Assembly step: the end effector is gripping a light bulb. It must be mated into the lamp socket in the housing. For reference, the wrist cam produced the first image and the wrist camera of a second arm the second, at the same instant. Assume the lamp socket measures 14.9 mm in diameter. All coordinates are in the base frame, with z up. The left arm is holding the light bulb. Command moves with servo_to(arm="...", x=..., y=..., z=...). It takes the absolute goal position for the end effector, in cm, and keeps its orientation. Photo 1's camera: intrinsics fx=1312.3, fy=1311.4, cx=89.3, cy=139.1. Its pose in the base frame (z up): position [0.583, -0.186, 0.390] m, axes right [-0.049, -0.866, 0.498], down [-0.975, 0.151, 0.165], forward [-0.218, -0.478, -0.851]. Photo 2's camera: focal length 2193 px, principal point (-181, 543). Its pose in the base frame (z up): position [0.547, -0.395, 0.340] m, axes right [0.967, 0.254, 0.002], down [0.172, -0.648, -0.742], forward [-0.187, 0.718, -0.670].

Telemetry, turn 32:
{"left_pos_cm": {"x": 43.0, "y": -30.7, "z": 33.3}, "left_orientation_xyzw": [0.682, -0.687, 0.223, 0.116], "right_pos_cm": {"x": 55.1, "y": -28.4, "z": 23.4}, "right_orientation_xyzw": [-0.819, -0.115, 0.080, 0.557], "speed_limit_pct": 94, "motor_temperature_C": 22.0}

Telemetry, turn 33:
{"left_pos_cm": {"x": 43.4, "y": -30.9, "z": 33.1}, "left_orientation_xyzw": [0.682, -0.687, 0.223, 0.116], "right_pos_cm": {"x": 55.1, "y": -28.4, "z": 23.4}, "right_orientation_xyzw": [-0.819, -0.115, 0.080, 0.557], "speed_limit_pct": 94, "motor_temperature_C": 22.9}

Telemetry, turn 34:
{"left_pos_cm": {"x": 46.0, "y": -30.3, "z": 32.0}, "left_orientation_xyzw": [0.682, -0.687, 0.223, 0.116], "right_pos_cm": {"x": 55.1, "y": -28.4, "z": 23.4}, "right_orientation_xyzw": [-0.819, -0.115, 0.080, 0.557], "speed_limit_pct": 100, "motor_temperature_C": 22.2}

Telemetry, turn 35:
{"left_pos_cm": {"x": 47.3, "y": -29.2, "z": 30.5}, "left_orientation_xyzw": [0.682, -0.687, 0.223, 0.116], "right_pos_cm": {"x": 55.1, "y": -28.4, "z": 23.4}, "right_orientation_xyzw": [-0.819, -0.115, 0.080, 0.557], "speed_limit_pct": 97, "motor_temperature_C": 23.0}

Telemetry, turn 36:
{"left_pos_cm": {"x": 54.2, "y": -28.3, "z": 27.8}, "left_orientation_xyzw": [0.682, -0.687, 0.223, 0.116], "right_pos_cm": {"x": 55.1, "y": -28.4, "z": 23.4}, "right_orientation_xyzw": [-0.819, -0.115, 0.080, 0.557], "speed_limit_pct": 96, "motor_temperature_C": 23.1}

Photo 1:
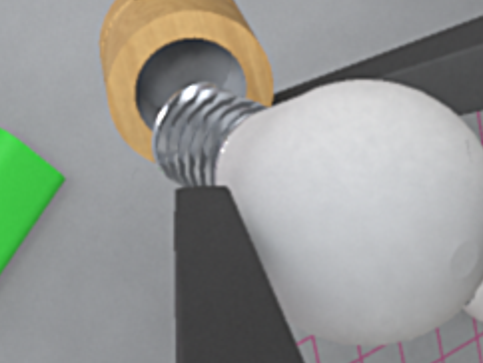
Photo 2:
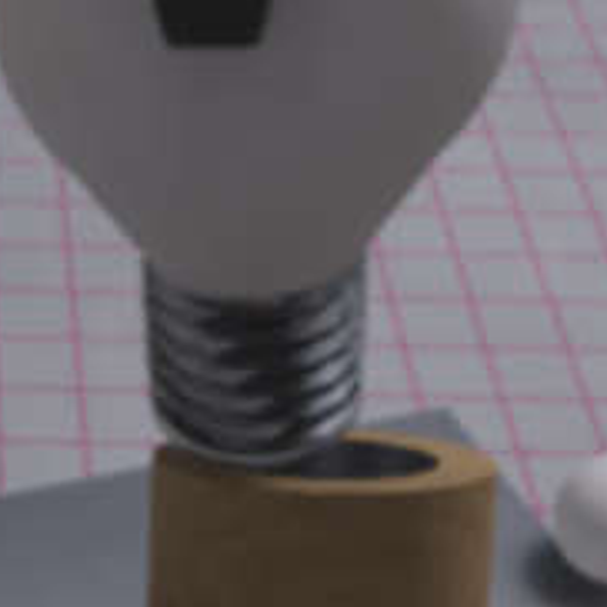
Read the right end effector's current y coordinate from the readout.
-28.4
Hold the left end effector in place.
servo_to(arm="left", x=54.2, y=-28.3, z=27.8)
